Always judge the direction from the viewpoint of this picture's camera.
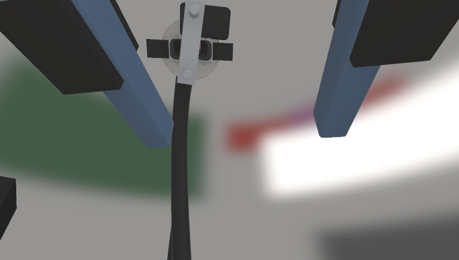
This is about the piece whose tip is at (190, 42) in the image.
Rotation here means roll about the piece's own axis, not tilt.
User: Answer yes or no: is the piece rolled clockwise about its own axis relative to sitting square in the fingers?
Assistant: yes
